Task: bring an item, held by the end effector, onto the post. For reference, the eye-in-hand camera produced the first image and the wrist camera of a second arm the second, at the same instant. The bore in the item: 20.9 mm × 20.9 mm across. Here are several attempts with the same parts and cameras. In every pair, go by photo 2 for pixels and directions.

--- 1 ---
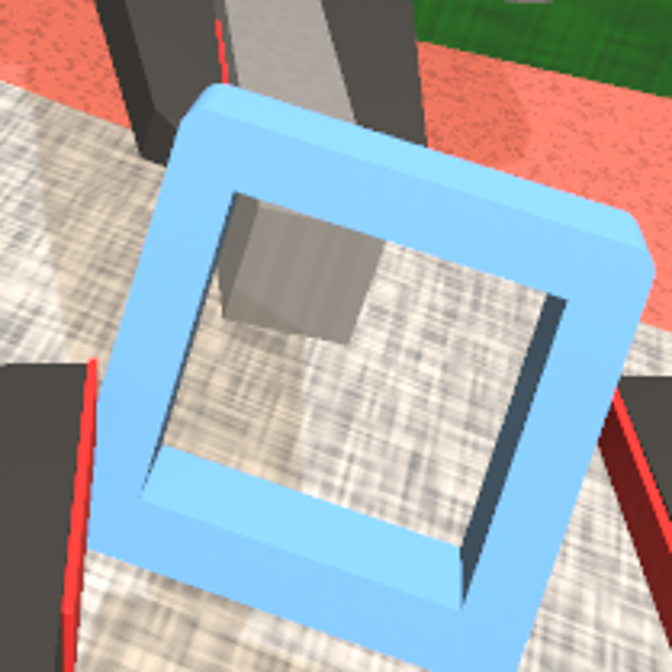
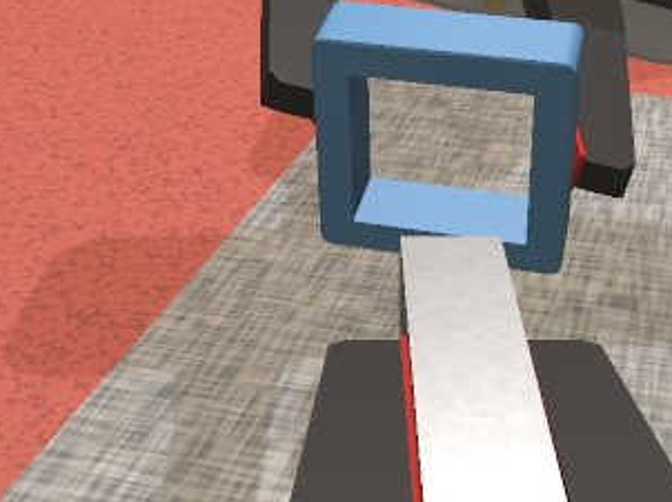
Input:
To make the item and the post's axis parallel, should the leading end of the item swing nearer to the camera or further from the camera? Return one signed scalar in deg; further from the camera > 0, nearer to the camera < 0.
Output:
-10
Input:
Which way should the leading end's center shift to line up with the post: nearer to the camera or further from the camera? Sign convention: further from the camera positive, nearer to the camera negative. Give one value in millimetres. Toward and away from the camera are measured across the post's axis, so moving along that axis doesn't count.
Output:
5
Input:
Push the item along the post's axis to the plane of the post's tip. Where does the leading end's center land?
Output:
(451, 233)

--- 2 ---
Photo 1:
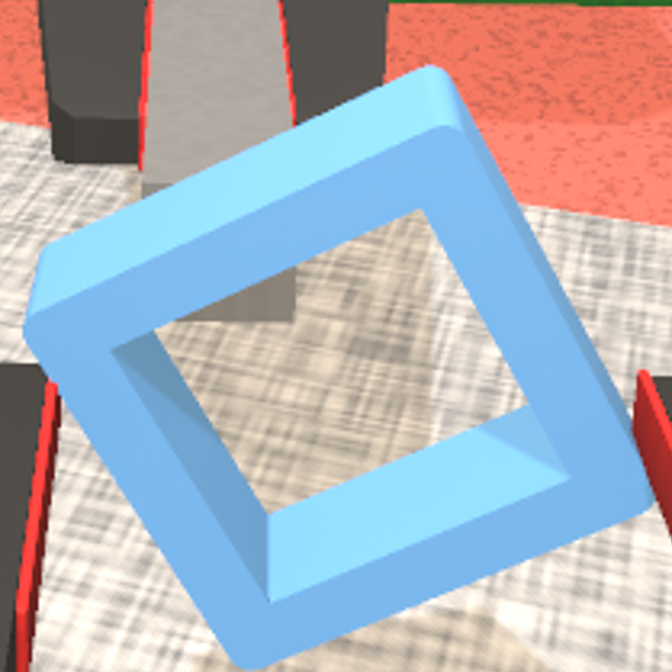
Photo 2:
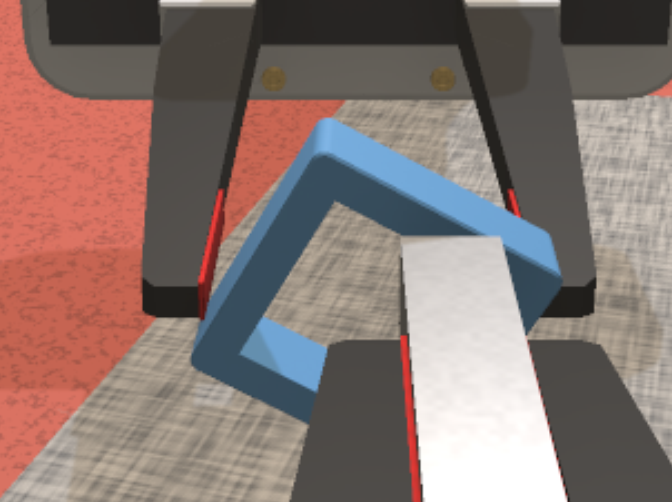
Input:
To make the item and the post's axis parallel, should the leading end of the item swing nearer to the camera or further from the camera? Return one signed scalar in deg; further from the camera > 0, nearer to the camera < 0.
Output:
0
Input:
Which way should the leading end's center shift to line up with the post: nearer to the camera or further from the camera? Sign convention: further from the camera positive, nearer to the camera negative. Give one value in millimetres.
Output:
-5
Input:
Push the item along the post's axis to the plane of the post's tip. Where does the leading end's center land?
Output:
(373, 327)
